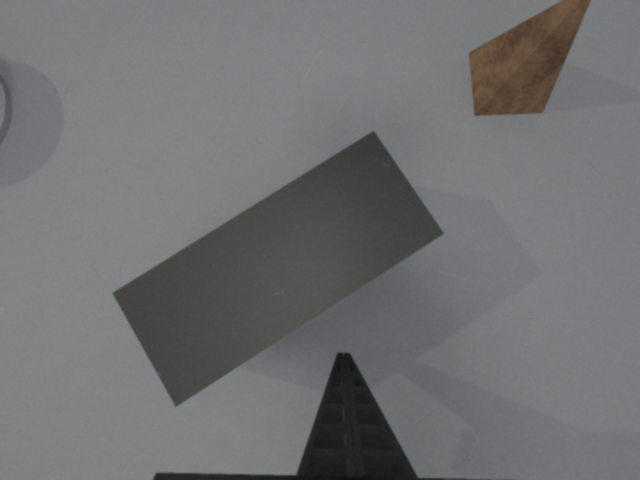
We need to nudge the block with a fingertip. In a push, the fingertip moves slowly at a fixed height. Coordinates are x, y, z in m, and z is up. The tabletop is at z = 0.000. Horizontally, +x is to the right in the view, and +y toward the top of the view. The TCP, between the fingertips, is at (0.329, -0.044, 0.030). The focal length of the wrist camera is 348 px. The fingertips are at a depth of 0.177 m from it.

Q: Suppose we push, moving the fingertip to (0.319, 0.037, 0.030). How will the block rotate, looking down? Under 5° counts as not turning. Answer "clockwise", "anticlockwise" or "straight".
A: anticlockwise

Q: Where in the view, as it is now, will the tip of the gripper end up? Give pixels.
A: (323, 202)

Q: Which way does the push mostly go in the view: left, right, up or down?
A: up

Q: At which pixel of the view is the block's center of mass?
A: (287, 266)

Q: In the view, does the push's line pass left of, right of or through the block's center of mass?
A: Right of it

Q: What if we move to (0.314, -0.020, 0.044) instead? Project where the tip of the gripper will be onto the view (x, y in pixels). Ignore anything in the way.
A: (312, 311)

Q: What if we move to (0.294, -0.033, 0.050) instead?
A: (268, 342)
